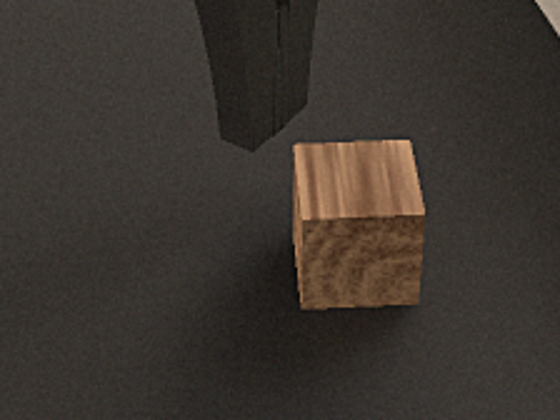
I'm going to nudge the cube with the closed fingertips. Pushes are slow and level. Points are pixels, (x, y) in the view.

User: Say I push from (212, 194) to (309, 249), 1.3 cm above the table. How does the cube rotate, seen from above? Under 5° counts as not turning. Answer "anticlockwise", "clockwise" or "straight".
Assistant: anticlockwise

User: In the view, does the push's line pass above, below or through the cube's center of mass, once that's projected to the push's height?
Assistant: Below it

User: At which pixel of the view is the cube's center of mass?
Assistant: (355, 224)
